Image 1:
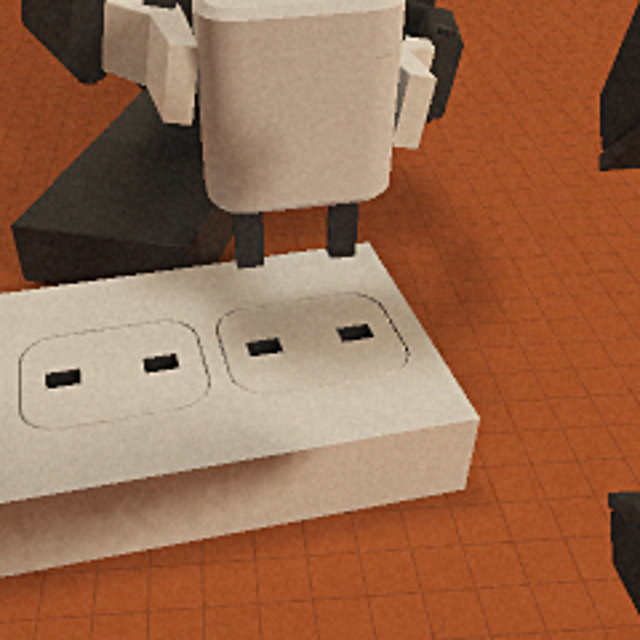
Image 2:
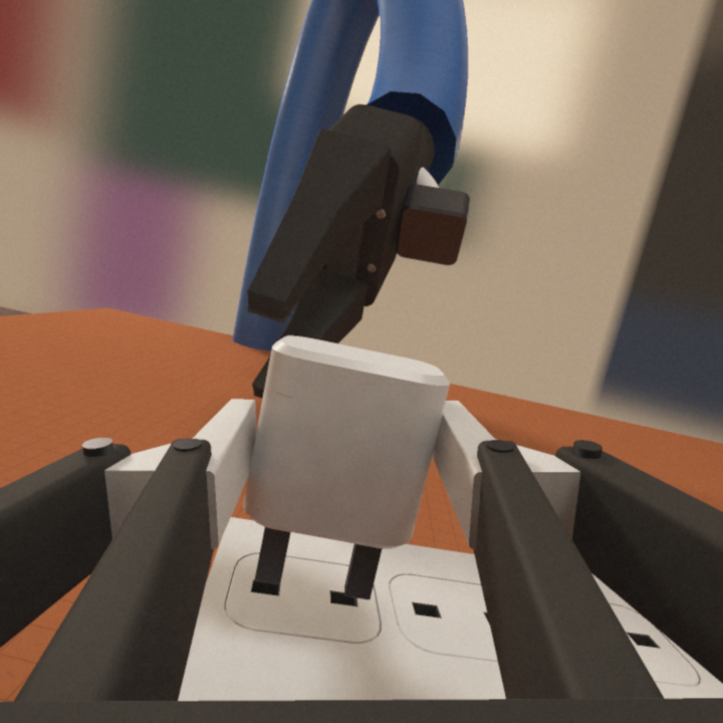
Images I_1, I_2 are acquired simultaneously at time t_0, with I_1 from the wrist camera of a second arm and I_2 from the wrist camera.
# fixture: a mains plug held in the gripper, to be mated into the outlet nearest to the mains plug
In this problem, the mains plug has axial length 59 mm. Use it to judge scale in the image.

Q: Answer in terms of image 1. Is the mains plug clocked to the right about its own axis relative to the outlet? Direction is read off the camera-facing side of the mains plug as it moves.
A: No
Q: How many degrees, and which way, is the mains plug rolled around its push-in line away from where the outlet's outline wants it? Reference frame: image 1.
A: 3° clockwise.
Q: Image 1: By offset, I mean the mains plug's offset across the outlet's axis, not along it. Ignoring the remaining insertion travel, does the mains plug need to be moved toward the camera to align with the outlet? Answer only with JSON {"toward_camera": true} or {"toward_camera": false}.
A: {"toward_camera": true}
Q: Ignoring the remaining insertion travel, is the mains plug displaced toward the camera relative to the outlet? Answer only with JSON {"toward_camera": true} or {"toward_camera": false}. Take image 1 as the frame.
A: {"toward_camera": false}
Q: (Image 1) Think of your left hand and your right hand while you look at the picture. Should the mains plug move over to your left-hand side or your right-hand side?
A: It should move over to the right-hand side.
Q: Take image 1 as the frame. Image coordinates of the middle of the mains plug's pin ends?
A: (295, 259)
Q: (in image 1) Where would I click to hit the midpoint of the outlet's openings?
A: (310, 339)
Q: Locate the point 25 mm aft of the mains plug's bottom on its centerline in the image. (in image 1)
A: (296, 158)
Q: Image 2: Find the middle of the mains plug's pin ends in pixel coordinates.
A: (312, 586)
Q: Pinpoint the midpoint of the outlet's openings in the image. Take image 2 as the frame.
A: (305, 593)
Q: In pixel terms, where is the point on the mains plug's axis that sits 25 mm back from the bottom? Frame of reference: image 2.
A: (333, 492)
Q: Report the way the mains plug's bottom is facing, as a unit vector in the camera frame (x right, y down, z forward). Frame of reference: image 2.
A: [-0.21, 0.97, 0.16]
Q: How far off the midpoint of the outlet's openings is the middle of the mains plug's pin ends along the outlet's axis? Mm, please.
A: 12.7 mm
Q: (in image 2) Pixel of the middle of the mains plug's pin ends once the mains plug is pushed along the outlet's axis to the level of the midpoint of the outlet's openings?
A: (302, 632)
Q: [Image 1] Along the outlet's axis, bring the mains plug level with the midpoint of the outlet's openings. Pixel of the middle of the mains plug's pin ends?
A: (295, 303)
